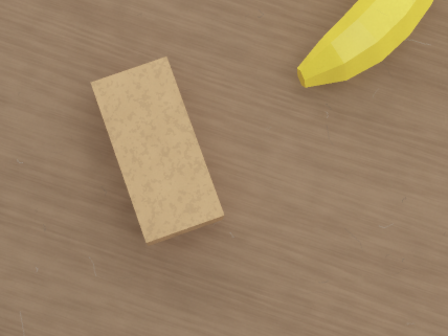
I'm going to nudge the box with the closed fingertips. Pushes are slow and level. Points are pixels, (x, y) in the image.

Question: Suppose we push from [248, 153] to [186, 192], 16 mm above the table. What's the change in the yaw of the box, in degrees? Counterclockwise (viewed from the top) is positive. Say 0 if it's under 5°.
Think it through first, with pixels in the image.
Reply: In the image, it goes mostly left.
The center of mass is at [157, 152].
The push's line passes below the center of mass.
Pushing left, below the center of mass, turns it clockwise.
Answer: -27
